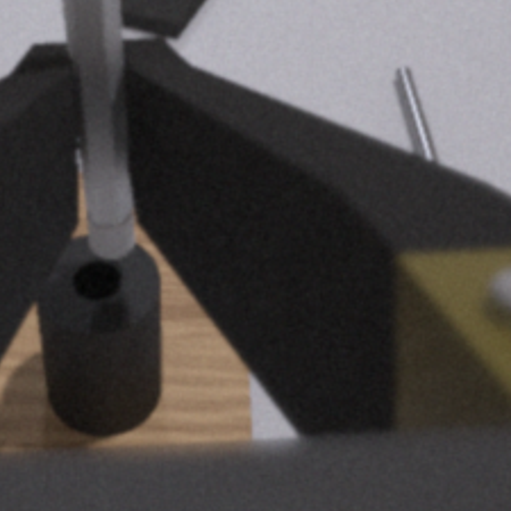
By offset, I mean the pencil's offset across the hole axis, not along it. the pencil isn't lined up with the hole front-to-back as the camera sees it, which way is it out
back, away from the camera
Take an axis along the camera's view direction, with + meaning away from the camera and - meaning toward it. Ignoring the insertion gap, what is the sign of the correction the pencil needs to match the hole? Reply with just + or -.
-
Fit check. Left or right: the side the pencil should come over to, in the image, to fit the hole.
Left
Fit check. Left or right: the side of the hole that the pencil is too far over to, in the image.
Right
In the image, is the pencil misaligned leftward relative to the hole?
No
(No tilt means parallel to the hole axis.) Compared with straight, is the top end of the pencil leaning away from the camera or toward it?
Toward
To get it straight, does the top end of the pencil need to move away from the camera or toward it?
Away
